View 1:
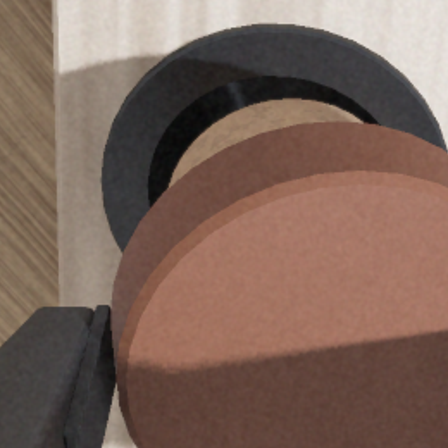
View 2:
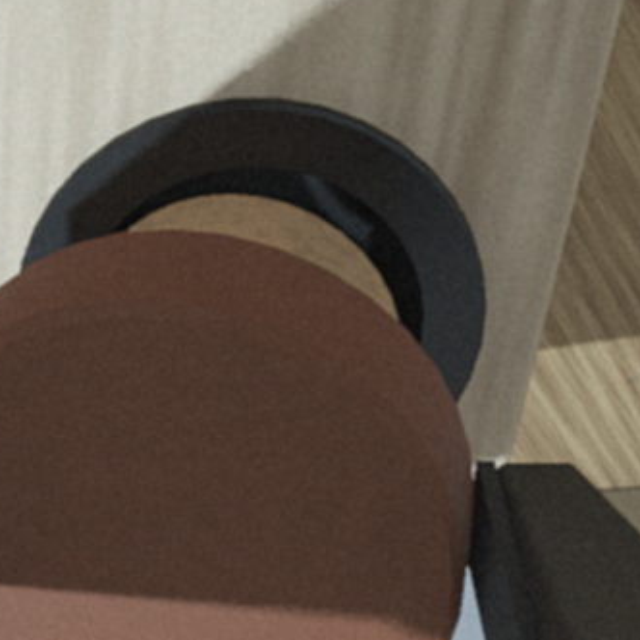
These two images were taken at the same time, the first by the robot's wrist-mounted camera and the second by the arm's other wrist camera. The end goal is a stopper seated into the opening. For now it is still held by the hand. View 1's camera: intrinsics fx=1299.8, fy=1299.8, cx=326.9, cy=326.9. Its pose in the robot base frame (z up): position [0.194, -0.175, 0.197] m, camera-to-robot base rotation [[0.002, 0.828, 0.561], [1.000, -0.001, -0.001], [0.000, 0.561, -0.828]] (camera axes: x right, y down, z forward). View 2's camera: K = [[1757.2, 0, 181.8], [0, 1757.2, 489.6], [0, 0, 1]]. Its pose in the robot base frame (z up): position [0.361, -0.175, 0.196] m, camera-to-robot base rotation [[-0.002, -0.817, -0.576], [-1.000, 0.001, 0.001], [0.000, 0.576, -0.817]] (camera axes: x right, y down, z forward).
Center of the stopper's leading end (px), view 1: [283, 208]
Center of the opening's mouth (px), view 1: [276, 196]
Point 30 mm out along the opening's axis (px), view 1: [268, 324]
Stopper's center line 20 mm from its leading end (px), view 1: [311, 291]
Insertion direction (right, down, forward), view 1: [0.00, -0.56, 0.83]
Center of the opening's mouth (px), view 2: [250, 327]
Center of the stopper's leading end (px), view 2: [240, 341]
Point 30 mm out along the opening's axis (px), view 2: [261, 506]
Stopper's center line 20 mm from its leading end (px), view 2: [203, 454]
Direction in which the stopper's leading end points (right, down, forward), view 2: [0.19, -0.56, 0.81]
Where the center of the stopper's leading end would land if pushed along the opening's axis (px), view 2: [240, 325]
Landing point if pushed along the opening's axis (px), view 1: [284, 197]
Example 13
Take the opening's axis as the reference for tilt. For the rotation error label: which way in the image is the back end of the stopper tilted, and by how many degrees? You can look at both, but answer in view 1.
Right, 11°
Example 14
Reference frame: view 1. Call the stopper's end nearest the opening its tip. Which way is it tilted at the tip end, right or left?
left
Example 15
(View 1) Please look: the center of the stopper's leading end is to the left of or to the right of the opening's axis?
Right
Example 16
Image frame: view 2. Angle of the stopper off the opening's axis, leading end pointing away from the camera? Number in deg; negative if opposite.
+1
